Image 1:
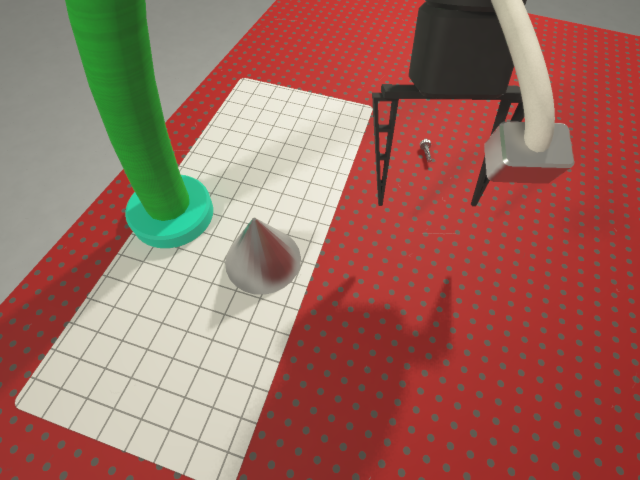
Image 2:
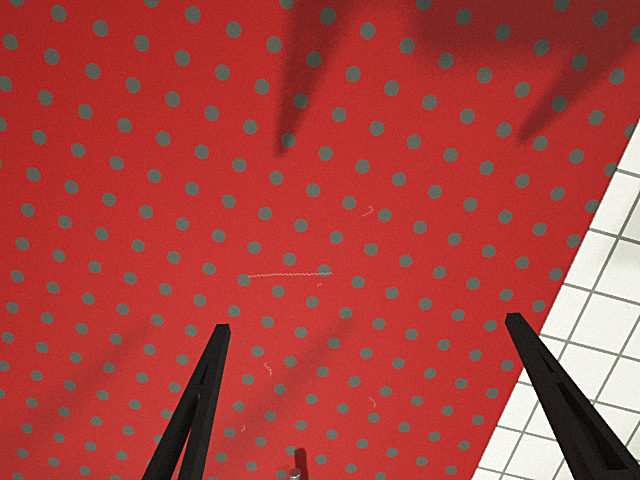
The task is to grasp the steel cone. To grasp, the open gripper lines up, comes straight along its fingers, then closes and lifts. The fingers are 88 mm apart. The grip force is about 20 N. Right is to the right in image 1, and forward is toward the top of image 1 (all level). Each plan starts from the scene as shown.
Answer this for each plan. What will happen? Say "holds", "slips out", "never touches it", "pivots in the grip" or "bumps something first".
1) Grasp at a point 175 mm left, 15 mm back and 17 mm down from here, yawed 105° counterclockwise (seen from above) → slips out
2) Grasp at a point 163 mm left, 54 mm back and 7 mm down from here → never touches it
